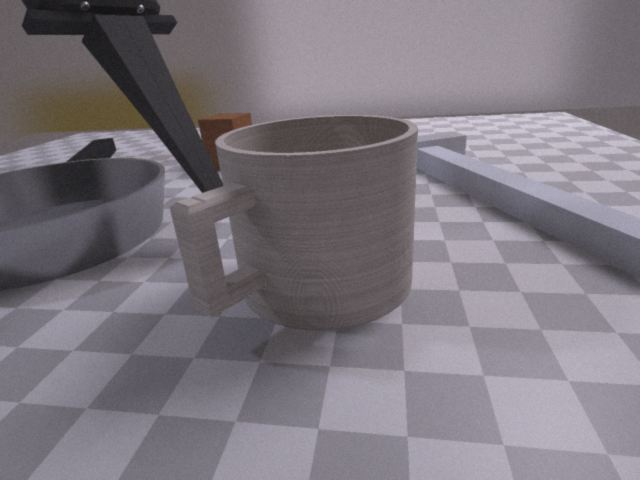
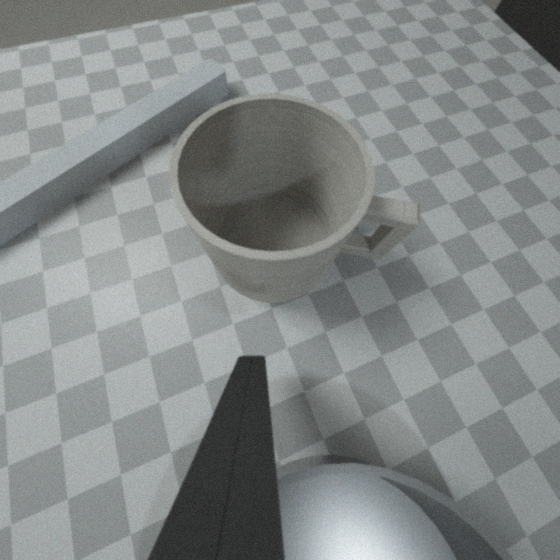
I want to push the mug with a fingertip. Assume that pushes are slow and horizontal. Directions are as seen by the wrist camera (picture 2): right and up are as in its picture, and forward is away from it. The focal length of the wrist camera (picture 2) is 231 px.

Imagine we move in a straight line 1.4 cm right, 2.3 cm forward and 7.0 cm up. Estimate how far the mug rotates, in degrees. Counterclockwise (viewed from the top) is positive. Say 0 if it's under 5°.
0
